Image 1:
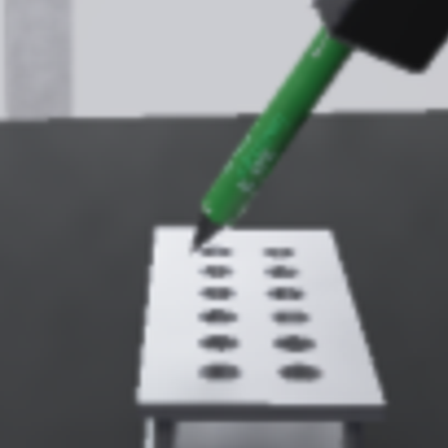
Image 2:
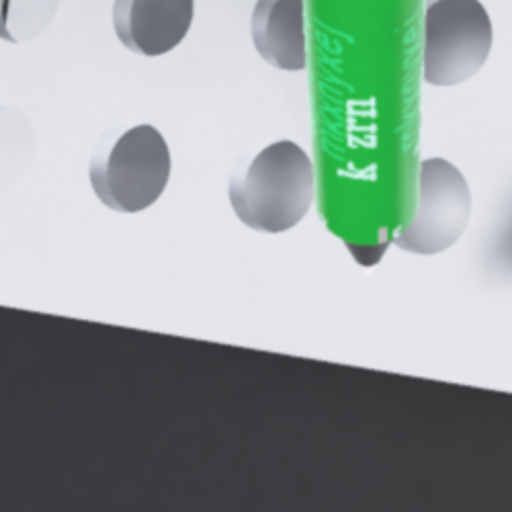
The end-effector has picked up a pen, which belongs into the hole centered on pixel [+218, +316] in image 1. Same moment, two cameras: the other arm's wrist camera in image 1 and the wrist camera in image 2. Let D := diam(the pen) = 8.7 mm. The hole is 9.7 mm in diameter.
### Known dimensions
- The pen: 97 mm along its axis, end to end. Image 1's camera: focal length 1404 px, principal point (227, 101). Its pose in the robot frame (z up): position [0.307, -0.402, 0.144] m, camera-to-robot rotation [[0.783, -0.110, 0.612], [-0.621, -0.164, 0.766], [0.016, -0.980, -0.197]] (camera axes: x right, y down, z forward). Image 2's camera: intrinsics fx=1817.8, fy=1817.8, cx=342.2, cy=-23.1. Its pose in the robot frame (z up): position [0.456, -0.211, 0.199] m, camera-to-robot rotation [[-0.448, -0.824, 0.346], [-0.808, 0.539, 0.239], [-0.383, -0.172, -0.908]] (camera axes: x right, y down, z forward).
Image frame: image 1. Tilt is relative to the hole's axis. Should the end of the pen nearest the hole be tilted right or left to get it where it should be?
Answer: right
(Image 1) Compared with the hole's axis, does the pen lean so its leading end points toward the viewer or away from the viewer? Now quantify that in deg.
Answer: Away, 17°
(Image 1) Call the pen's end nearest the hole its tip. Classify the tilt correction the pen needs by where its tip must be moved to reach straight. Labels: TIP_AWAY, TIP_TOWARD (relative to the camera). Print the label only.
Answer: TIP_TOWARD
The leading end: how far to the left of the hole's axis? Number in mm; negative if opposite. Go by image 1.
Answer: 6.6
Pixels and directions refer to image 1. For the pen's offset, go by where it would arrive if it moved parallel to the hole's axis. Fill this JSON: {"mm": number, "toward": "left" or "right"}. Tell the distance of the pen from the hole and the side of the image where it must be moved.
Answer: {"mm": 6.6, "toward": "right"}
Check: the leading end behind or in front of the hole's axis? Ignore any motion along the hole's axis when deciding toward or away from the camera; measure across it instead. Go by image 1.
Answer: In front
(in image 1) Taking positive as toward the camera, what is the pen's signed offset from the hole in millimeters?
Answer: +1.3 mm
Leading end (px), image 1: (189, 253)
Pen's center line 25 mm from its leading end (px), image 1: (246, 172)
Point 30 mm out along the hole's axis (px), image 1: (220, 190)
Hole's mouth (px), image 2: (424, 204)
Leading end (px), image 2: (367, 270)
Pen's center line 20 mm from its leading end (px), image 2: (366, 152)
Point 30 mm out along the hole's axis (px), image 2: (298, 183)
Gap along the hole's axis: 15.4 mm
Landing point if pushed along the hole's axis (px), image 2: (427, 275)
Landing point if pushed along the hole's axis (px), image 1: (189, 318)
